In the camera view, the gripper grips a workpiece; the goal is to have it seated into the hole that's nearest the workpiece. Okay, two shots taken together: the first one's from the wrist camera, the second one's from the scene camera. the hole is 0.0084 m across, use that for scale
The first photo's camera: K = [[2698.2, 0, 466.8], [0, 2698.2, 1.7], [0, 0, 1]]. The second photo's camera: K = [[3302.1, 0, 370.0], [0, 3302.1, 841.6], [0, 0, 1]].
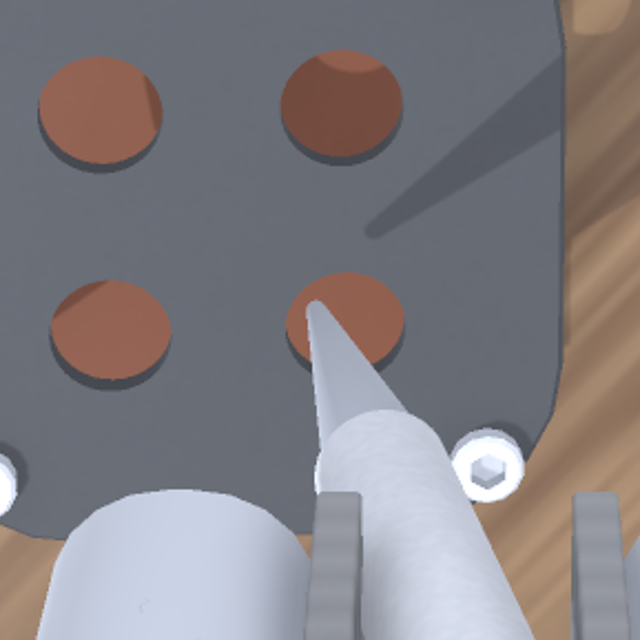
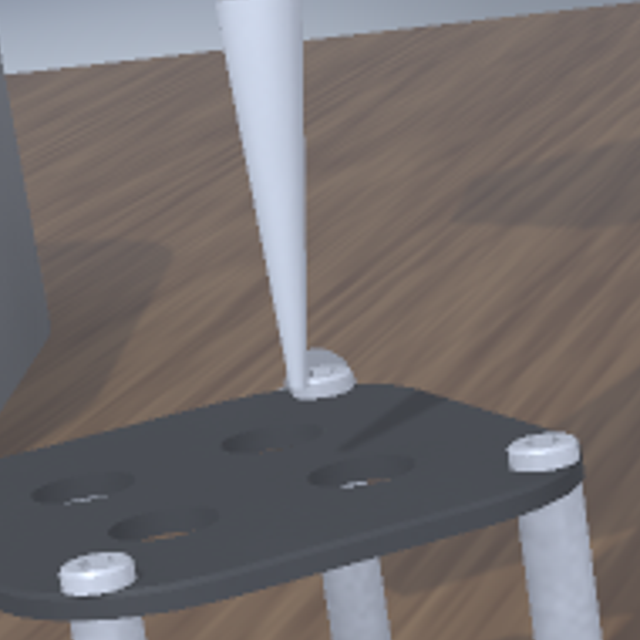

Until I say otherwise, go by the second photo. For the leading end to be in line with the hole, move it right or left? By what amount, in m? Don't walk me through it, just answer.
right, 0.0037 m
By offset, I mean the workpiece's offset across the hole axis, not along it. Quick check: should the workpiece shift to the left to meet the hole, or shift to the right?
It should shift to the right.
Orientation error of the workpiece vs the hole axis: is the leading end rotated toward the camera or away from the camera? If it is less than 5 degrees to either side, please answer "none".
toward
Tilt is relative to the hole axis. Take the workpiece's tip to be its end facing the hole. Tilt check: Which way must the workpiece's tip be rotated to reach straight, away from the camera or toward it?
The tip must be rotated 8° away from the camera.
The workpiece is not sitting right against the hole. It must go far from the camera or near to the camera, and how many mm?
Near to the camera, by 3.1 mm.
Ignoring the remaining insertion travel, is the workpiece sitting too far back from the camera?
Yes.
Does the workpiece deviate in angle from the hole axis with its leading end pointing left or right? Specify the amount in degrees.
left, 3 degrees
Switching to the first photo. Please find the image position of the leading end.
[315, 309]
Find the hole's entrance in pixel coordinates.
[345, 328]
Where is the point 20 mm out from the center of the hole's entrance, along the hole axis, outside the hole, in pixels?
[356, 462]
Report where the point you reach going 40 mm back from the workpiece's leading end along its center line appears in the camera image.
[410, 546]
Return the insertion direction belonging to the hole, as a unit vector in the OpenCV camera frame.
[-0.08, -0.31, 0.95]
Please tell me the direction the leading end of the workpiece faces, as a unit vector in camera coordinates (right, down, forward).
[-0.18, -0.20, 0.96]
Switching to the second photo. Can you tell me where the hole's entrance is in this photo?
[361, 470]
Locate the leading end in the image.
[299, 388]
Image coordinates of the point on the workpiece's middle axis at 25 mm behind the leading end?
[263, 49]
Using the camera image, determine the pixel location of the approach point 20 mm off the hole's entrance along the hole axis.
[321, 206]
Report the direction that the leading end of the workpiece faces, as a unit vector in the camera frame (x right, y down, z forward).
[0.10, 0.97, 0.22]
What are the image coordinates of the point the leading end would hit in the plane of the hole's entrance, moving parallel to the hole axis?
[311, 468]
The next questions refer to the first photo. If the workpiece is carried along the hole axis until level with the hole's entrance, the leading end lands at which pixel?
[313, 272]
